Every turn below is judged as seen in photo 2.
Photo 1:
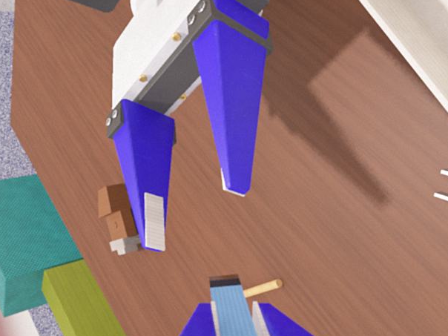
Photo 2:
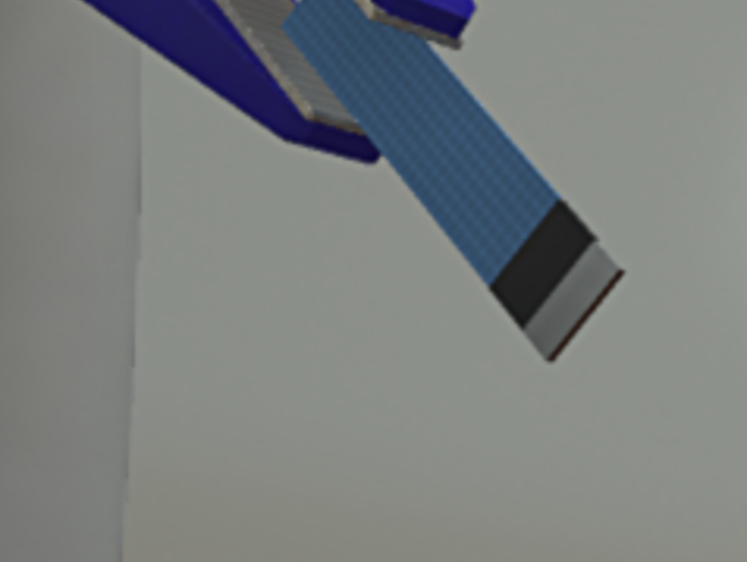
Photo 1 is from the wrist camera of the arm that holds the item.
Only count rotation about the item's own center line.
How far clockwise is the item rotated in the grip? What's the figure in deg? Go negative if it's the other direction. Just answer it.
6
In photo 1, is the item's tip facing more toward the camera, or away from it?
Away
